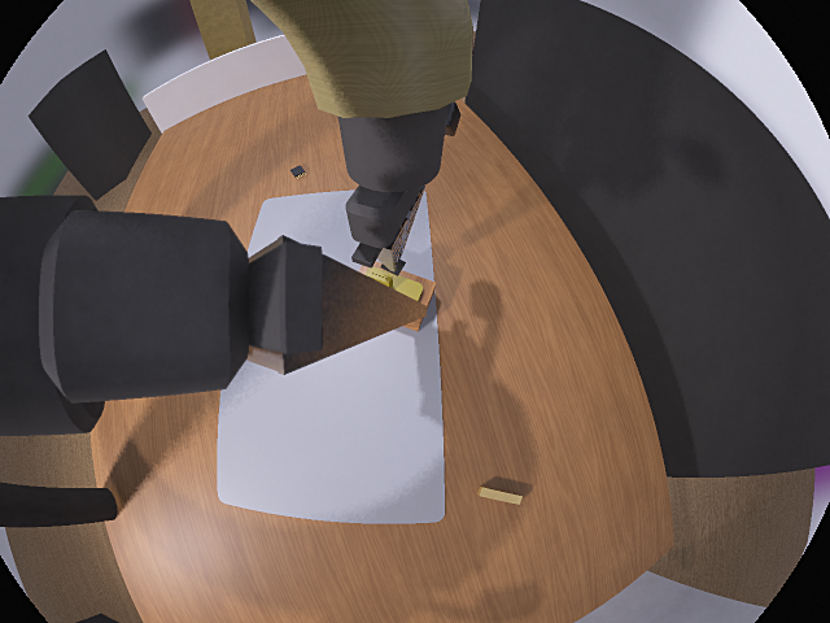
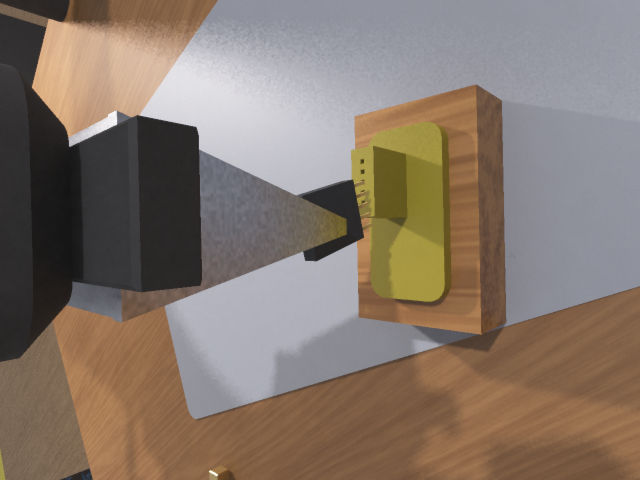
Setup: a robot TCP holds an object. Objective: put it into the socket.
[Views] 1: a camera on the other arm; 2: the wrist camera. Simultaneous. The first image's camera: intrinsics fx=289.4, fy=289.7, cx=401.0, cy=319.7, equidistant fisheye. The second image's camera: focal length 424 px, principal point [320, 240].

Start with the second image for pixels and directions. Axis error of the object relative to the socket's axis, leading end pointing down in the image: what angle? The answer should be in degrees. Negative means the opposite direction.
-15.6

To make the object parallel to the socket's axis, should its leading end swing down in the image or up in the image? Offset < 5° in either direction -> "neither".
Down

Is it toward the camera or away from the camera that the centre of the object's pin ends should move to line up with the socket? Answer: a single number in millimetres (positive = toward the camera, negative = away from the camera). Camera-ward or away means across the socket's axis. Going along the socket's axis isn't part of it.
-5.3

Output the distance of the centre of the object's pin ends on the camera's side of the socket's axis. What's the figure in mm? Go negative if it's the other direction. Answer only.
5.3

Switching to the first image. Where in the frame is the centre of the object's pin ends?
[388, 273]

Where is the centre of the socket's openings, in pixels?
[379, 275]

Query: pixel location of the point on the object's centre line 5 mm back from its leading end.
[389, 271]

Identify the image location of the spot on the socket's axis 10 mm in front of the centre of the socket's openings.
[379, 270]

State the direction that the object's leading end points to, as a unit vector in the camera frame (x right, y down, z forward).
[-0.25, 0.25, 0.93]

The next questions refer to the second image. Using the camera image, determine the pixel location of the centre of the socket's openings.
[362, 182]

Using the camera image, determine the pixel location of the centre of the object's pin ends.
[367, 203]

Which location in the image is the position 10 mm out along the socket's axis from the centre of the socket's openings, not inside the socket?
[343, 179]

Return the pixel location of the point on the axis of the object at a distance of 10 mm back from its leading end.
[348, 211]

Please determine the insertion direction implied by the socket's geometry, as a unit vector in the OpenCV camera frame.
[0.67, -0.02, 0.74]

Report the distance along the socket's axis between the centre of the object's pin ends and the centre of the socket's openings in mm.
3.2 mm

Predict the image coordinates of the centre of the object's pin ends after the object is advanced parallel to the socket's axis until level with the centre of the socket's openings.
[372, 204]

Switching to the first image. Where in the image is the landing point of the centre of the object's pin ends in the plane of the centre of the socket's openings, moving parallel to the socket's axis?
[388, 274]

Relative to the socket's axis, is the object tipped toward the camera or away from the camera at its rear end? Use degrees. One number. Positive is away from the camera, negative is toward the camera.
-8.1

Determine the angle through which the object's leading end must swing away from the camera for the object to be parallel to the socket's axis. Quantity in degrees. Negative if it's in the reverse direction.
-8.1

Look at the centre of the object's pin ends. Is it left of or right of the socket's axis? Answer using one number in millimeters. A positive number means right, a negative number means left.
8.6

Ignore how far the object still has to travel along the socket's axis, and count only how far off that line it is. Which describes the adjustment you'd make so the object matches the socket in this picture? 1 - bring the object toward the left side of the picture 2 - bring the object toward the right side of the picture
1
